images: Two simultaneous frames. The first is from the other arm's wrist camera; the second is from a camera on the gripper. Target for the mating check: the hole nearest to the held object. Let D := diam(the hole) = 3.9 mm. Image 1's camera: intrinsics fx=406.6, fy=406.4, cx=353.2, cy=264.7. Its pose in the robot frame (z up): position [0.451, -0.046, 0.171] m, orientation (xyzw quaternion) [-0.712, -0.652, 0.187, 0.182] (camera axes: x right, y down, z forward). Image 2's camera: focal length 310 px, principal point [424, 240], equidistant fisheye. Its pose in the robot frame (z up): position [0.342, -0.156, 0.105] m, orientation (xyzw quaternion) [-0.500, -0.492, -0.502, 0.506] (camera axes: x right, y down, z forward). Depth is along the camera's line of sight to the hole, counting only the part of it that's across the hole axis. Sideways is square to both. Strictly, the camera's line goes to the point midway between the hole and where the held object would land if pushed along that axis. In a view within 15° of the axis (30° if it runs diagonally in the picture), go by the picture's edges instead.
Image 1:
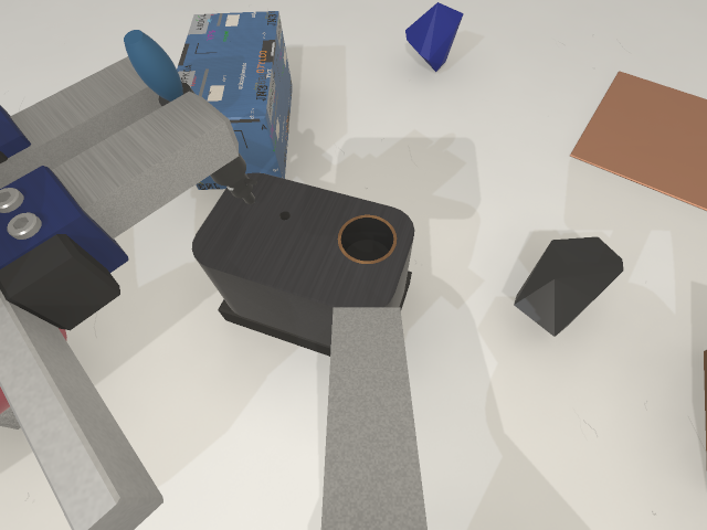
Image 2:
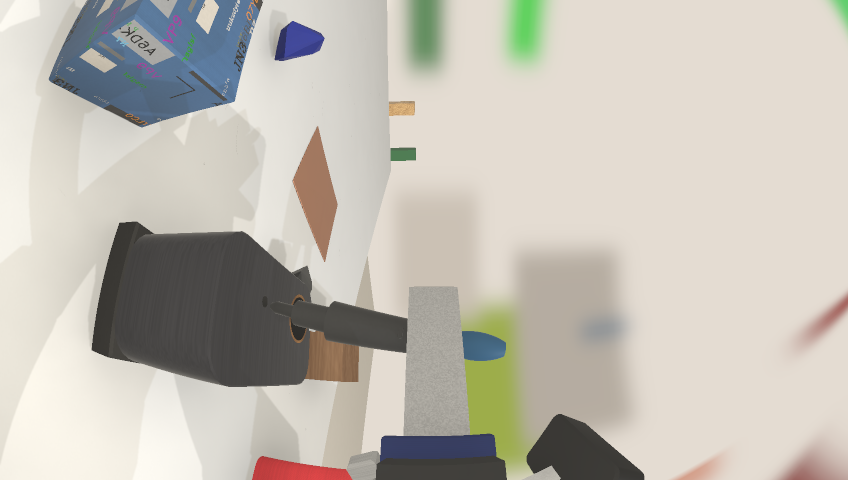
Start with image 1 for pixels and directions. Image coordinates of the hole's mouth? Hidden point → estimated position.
[284, 215]

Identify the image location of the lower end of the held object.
[251, 202]

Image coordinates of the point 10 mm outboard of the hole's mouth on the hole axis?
[279, 197]

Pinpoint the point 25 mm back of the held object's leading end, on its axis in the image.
[220, 158]

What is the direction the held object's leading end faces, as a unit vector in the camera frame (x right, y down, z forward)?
[0.13, 0.36, 0.93]

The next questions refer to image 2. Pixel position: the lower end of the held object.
[271, 305]

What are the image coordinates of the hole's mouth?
[265, 301]

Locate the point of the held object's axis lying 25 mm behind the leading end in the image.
[352, 325]

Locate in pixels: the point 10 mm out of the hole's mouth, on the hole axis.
[292, 303]

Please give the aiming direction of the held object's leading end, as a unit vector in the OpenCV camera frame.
[-0.99, -0.14, 0.10]

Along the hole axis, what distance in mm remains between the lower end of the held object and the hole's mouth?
8 mm

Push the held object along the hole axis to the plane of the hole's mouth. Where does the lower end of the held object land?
[249, 304]

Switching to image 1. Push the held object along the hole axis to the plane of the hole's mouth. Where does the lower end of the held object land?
[257, 215]

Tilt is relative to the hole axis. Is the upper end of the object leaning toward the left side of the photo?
Yes

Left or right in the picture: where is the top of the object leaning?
Left

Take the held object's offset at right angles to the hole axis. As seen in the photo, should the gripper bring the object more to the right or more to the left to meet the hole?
It should bring it more to the right.

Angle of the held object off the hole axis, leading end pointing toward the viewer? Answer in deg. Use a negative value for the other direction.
-7

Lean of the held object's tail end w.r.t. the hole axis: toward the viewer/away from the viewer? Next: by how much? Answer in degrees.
Toward, 7°

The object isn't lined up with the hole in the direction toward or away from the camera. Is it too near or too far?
Too far

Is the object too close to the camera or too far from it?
Too far
